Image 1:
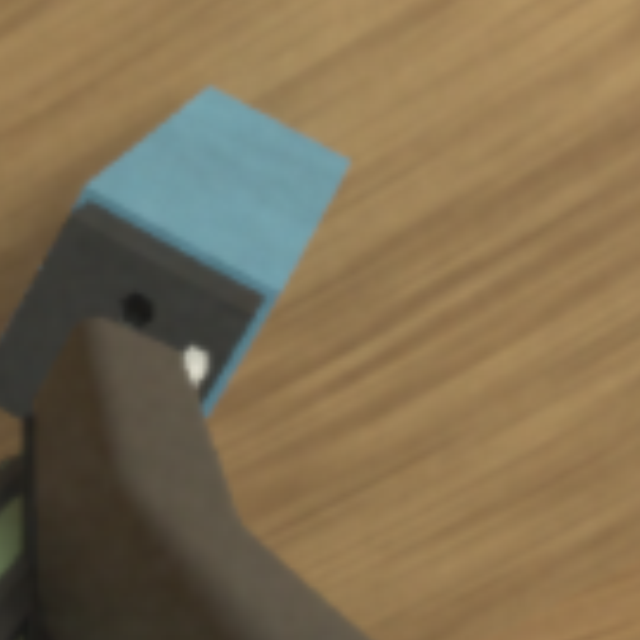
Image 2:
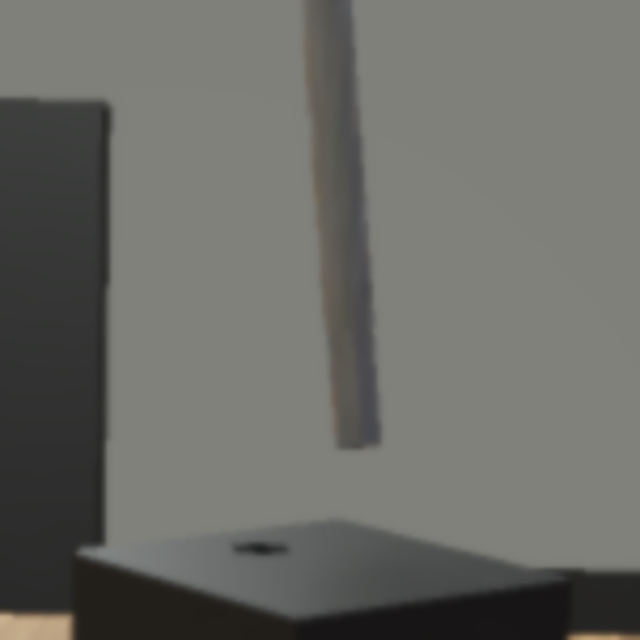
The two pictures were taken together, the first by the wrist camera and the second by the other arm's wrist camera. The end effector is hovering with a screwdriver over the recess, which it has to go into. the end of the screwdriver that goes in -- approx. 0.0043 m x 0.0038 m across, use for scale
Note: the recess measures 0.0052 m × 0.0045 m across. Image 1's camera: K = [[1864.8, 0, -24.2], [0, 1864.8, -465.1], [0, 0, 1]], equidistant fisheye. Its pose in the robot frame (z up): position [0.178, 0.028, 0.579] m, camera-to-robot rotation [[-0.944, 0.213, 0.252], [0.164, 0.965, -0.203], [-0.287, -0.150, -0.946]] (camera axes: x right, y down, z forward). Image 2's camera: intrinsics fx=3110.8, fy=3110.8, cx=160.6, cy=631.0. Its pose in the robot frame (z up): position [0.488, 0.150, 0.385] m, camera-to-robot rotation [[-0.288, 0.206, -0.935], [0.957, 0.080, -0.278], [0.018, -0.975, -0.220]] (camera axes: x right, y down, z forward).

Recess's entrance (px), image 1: (135, 310)
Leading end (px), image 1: (192, 362)
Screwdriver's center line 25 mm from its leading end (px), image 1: (167, 392)
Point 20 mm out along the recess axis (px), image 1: (102, 349)
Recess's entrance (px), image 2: (261, 548)
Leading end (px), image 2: (358, 447)
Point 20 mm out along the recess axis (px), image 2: (266, 311)
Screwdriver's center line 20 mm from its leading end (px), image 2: (341, 212)
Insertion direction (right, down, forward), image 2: [-0.02, 0.98, 0.22]
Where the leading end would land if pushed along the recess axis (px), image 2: (355, 536)
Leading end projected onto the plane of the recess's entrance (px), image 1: (202, 346)

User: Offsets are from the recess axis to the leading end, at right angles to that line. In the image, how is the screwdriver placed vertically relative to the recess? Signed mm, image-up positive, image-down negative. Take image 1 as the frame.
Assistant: -5 mm

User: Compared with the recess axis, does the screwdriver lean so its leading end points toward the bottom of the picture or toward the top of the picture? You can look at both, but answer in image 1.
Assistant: Down

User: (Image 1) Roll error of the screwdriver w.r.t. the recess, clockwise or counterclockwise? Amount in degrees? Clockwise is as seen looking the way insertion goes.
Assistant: Unclear from this view: somewhere between 5.0° clockwise and 30.0° counterclockwise. A closer look or another angle would help.

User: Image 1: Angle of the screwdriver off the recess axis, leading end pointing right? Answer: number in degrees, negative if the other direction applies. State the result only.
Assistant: -3.1

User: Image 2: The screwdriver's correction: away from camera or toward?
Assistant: Toward the camera.
